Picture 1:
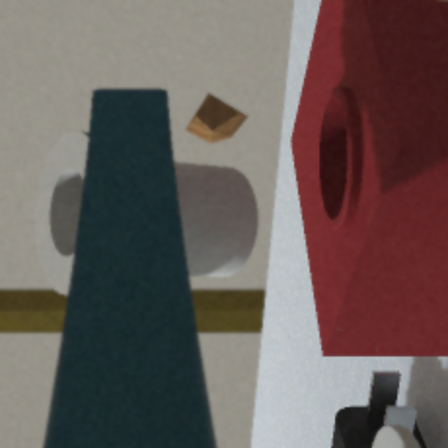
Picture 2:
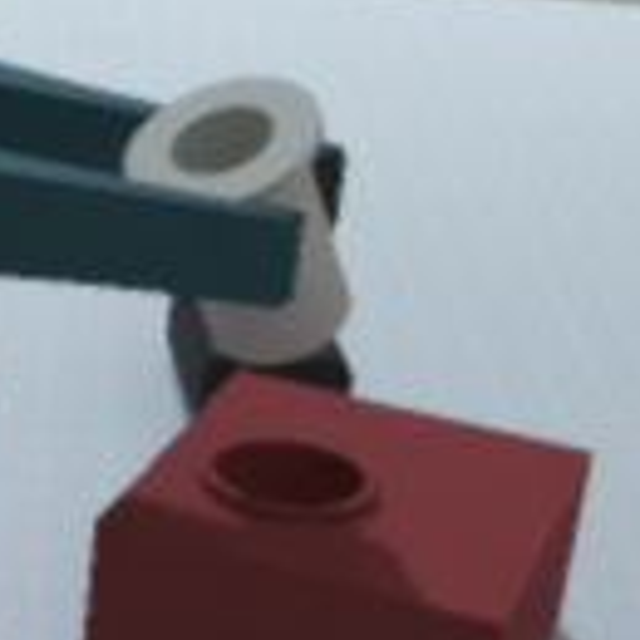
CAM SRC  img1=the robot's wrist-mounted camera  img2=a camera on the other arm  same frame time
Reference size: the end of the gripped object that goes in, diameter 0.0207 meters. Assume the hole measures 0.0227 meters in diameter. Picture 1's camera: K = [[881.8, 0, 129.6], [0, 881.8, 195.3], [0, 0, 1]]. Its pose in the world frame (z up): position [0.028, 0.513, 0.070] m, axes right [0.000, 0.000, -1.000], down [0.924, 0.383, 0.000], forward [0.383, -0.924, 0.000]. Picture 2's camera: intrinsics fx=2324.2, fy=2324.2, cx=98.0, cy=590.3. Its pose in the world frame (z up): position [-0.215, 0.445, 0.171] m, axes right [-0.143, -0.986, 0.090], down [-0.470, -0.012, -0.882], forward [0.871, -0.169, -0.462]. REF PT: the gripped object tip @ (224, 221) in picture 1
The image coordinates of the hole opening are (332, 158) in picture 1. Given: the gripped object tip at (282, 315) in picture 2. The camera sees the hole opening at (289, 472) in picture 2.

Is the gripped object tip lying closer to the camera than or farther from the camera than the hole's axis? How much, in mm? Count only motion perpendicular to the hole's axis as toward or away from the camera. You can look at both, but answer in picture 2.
12 mm farther
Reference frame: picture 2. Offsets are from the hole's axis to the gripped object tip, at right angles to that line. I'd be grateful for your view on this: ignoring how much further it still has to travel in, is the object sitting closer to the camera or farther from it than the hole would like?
farther
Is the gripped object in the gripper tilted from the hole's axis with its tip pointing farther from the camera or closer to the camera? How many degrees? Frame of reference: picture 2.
22.1° farther
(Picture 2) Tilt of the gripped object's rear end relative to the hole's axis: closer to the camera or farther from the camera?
closer
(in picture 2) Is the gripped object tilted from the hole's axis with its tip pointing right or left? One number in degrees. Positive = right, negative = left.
20.5
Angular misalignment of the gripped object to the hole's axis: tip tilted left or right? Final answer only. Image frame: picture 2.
right
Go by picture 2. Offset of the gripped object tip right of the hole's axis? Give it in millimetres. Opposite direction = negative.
-4
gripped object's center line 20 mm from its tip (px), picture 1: (131, 216)
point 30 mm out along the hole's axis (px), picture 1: (169, 158)
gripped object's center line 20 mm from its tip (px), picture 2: (246, 210)
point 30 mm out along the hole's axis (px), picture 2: (316, 277)
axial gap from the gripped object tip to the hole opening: 19 mm
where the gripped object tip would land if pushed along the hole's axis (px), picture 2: (266, 436)
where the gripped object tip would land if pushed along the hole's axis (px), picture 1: (327, 221)
